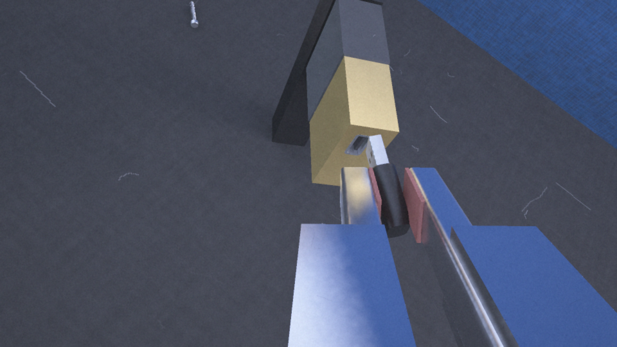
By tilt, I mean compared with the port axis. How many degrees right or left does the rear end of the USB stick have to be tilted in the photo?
8° left.
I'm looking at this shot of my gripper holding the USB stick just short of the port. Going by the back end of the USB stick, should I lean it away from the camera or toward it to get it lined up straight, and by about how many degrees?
Toward the camera, 5°
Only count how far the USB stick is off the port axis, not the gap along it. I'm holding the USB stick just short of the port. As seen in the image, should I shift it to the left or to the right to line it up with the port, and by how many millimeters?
To the left, 5.6 mm
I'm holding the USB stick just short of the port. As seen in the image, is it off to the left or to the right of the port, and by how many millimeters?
To the right, 5.6 mm
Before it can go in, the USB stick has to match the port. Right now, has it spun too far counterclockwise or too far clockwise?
counterclockwise
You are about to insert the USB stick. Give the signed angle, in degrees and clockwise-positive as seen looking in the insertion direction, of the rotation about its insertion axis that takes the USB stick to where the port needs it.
+19°
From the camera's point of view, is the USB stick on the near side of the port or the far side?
The near side.
